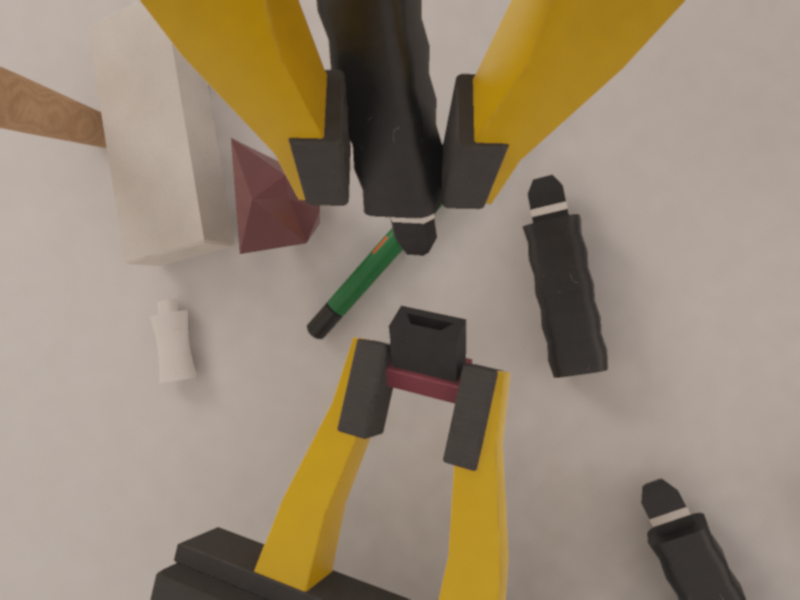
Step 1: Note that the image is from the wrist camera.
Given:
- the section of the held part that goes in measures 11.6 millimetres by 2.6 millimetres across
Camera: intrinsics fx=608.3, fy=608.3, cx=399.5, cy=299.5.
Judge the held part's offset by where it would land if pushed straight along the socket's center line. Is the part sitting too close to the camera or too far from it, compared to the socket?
Too close
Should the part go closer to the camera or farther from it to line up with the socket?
Farther
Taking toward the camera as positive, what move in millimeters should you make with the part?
-1 mm
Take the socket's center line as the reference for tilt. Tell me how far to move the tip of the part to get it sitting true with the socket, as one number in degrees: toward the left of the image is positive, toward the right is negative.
6°
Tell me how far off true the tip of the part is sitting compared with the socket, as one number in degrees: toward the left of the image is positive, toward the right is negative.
-6°
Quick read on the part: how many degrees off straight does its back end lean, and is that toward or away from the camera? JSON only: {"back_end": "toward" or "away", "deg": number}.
{"back_end": "away", "deg": 2}
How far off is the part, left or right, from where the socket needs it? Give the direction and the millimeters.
2 mm left
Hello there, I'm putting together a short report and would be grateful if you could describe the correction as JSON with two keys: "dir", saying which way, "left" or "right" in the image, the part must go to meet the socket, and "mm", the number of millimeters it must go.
{"dir": "right", "mm": 2}
